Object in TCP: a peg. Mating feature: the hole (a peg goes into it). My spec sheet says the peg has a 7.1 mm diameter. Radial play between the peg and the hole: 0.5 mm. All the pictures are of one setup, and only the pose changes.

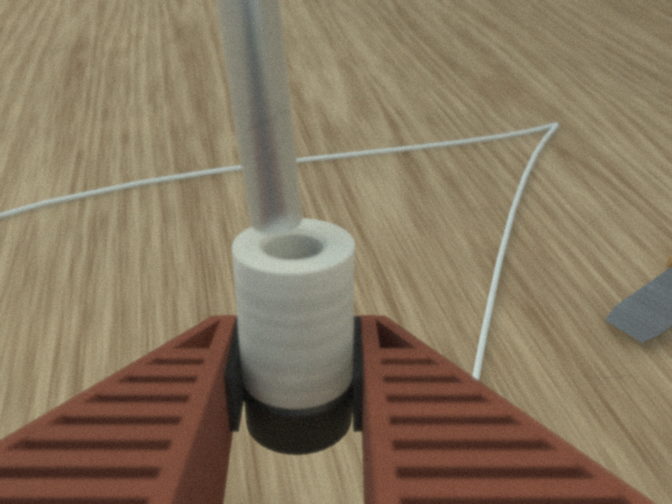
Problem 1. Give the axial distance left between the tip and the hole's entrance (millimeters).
3.0 mm

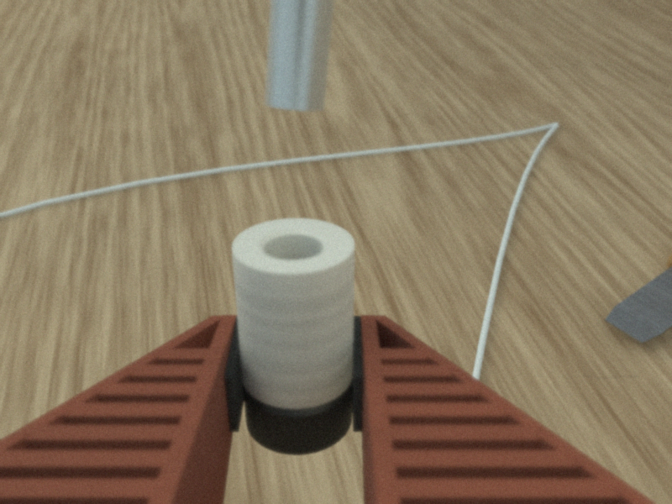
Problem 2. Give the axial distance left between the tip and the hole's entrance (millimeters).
19.9 mm

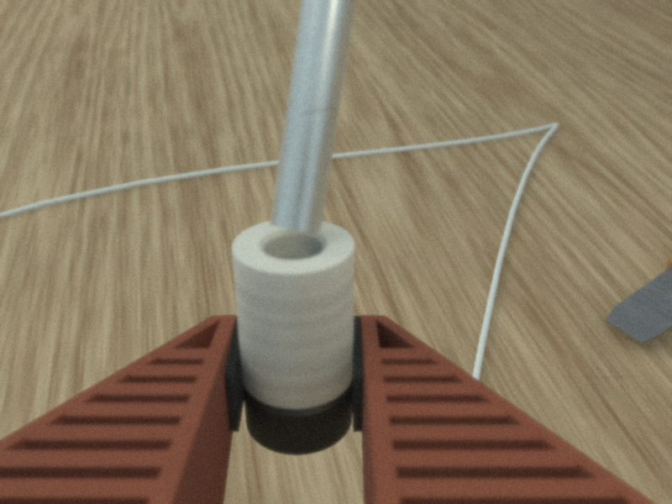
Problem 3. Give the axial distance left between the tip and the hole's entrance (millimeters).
1.6 mm

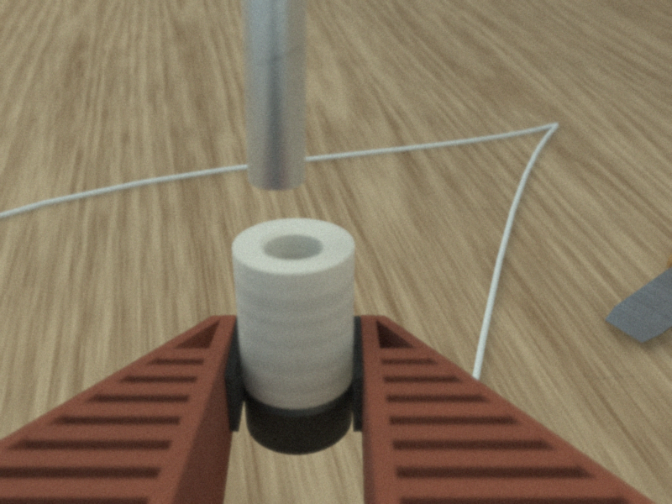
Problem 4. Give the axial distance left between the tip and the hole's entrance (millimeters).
11.0 mm

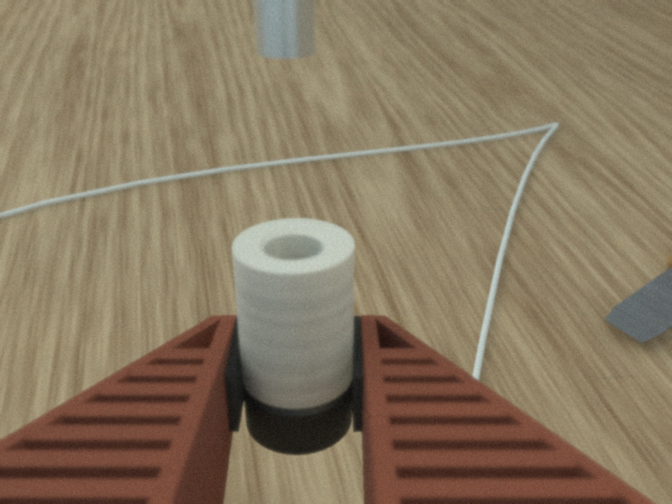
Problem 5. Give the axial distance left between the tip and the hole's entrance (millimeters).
25.4 mm

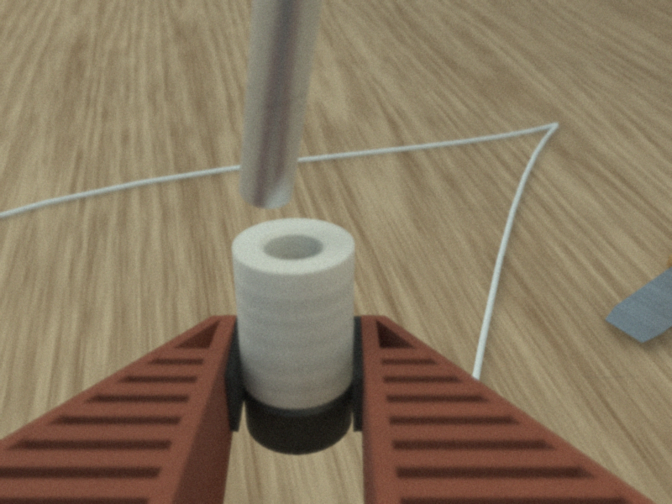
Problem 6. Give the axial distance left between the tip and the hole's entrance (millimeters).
8.0 mm

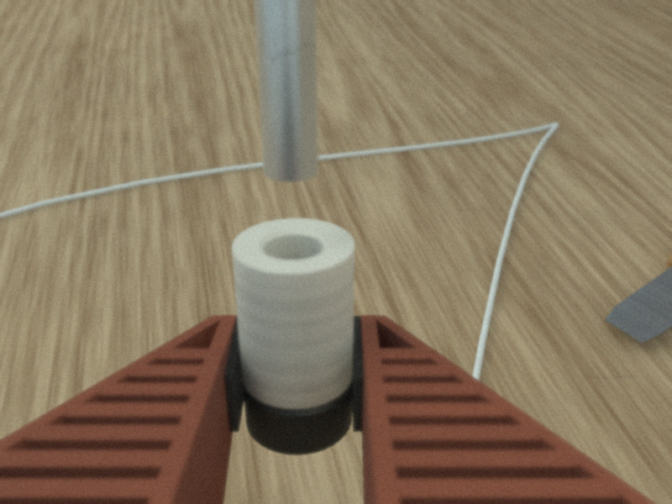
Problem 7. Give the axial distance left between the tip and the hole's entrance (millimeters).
10.4 mm

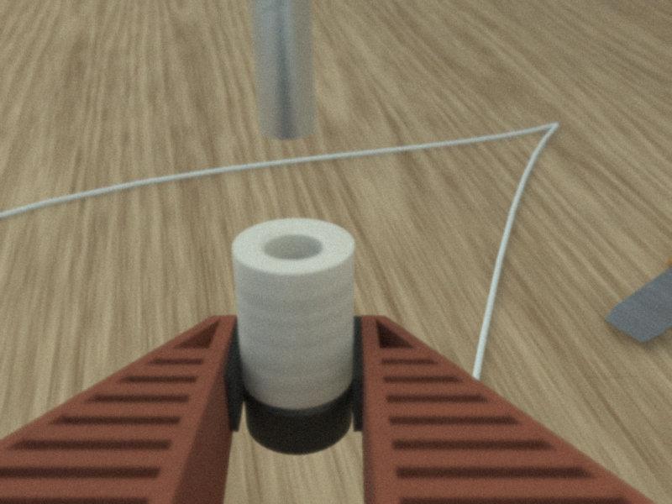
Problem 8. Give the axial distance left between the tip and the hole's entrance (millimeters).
16.1 mm
